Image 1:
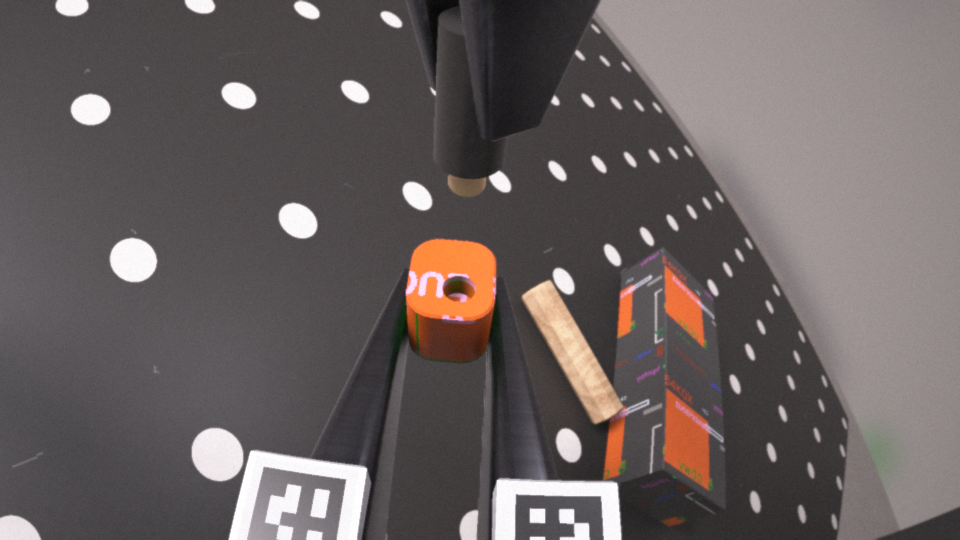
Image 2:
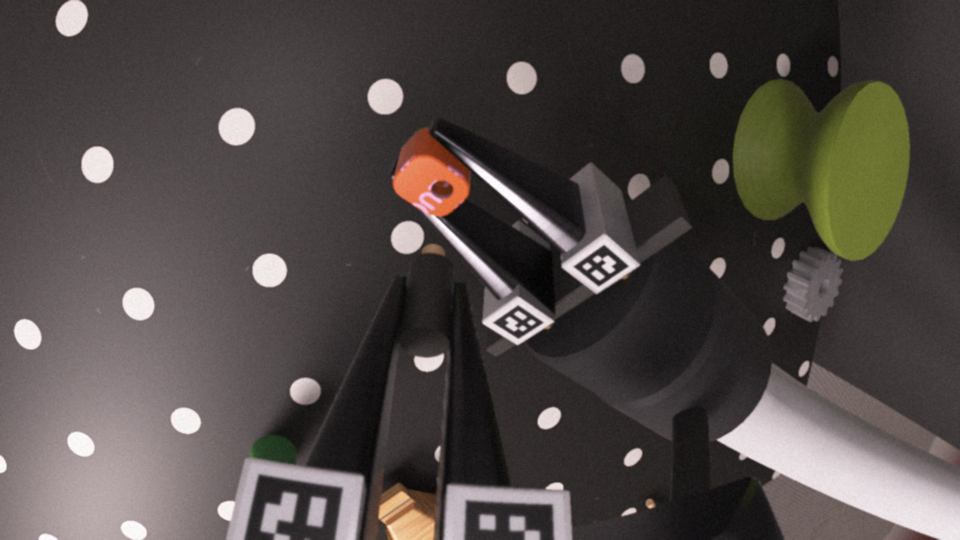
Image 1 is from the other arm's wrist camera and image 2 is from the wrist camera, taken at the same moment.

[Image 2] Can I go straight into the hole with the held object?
Yes. It's lined up and straight, so slide it straight in.
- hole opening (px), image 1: [459, 288]
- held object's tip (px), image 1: [466, 184]
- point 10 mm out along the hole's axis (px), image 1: [462, 252]
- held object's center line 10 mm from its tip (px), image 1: [471, 132]
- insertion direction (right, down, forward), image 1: [-0.08, 0.64, 0.76]
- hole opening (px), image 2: [442, 189]
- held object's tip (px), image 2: [433, 252]
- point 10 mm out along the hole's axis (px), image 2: [439, 212]
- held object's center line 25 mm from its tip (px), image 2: [424, 334]
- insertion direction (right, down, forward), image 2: [0.02, -0.70, 0.71]
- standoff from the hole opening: 25.5 mm
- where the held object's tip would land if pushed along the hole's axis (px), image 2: [441, 189]
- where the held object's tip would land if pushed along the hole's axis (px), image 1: [458, 287]
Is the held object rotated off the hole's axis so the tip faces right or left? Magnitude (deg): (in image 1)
0°
